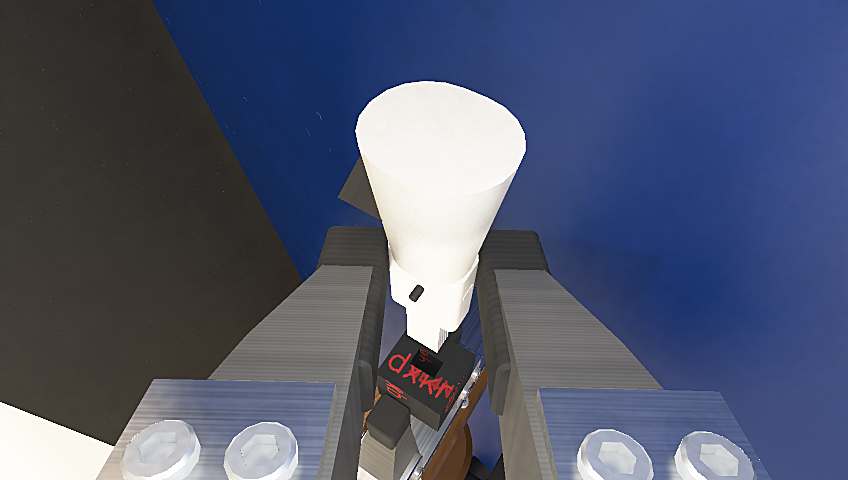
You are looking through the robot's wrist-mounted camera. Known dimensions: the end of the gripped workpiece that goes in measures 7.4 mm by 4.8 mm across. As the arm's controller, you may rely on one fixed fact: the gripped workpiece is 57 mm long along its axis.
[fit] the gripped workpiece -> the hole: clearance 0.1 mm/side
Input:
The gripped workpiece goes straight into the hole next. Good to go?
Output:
Not yet. Shift the gripped workpiece 5 mm farther from the camera. Then push it straight in.

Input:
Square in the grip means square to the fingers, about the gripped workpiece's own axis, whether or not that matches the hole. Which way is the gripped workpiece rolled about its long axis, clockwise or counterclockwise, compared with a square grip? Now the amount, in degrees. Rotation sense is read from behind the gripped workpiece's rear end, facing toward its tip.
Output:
31.4 deg clockwise

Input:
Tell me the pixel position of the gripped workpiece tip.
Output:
[428, 335]

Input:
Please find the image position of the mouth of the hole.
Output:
[426, 363]

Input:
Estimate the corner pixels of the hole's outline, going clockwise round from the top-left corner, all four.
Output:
[419, 348], [443, 362], [433, 378], [409, 363]

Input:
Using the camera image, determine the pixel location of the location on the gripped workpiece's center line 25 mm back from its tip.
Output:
[431, 274]

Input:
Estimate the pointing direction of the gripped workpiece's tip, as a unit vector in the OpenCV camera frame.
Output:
[-0.02, 0.57, 0.82]

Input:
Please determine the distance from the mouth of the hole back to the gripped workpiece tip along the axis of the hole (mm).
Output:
29

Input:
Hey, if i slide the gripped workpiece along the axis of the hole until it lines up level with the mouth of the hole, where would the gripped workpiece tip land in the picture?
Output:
[425, 380]

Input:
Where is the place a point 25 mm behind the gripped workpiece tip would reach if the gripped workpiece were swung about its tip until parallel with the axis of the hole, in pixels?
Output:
[431, 275]
